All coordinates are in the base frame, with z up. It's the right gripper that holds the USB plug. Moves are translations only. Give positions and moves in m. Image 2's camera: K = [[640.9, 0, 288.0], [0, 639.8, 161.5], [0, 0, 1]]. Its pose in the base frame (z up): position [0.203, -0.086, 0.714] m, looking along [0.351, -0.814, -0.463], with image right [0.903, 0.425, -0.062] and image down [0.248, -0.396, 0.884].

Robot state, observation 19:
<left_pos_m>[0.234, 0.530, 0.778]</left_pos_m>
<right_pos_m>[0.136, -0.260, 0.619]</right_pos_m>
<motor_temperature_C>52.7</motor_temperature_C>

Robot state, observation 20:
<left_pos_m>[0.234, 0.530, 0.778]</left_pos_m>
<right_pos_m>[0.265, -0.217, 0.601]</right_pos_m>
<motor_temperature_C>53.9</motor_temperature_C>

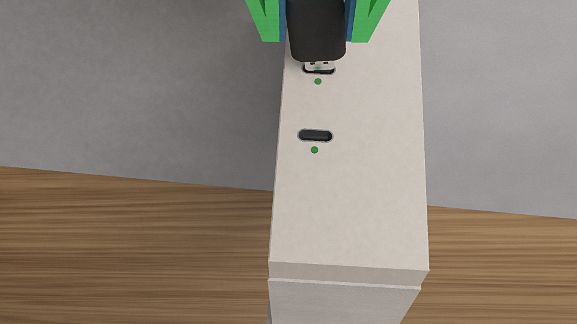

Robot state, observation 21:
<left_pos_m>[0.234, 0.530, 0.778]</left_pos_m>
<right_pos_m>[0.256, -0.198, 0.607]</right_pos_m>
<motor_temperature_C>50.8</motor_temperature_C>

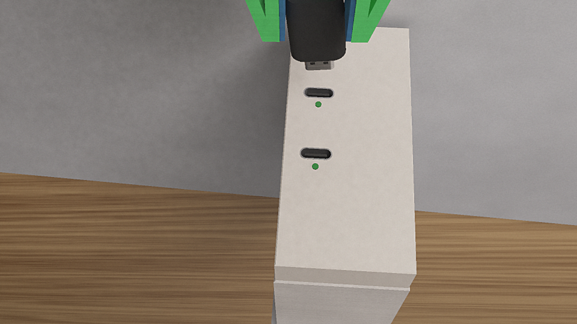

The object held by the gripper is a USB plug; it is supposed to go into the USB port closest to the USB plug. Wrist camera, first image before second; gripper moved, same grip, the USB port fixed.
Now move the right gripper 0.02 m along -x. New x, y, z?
[0.236, -0.198, 0.607]
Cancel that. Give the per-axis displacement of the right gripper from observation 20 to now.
[-0.009, 0.019, 0.006]
